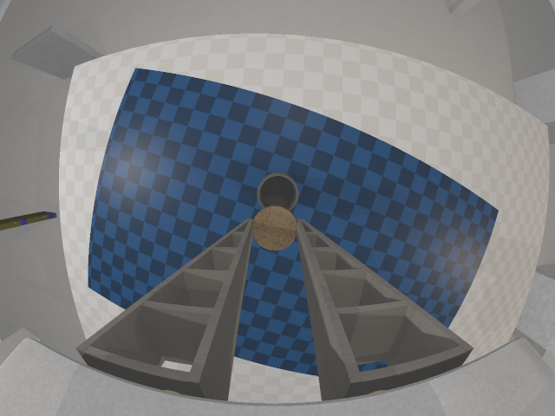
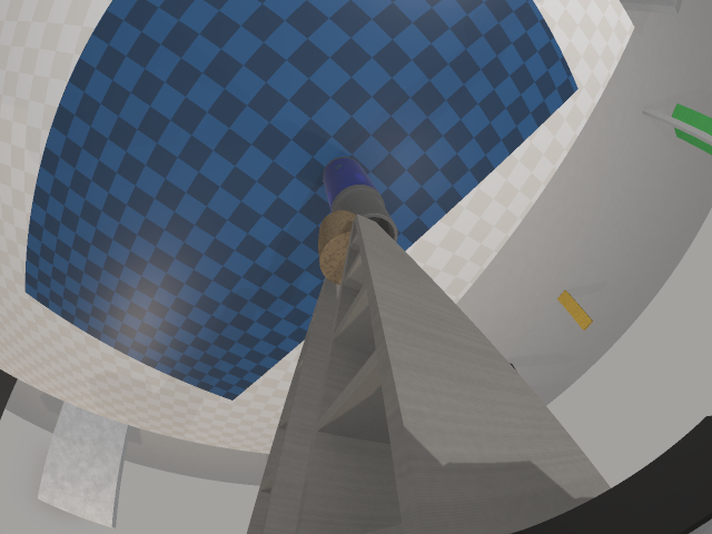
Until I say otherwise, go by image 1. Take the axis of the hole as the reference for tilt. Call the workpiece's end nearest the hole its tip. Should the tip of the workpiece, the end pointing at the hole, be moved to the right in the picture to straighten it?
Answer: No
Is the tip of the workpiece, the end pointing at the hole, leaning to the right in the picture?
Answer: Yes
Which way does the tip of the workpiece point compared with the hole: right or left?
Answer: Right
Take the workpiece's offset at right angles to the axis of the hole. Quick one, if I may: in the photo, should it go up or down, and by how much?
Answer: Up, 19.5 mm
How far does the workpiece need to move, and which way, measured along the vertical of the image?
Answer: 19.5 mm toward the top
